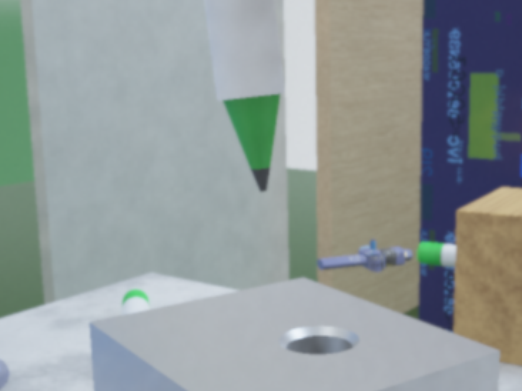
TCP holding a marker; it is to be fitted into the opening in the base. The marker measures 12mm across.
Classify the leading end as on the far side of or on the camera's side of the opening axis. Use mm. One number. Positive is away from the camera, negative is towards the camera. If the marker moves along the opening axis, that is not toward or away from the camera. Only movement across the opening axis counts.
-3.8
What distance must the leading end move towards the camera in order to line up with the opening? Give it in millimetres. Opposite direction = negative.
-3.8
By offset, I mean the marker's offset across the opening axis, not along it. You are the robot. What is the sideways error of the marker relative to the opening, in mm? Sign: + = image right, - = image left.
-9.9 mm
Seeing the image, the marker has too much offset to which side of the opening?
The left
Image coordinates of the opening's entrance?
[319, 339]
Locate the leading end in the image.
[263, 191]
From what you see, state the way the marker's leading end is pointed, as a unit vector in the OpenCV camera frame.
[0.11, 0.98, 0.14]
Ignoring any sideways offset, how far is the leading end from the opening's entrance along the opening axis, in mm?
29.7 mm
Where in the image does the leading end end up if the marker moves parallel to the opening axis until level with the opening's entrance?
[267, 348]
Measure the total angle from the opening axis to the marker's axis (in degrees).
7°
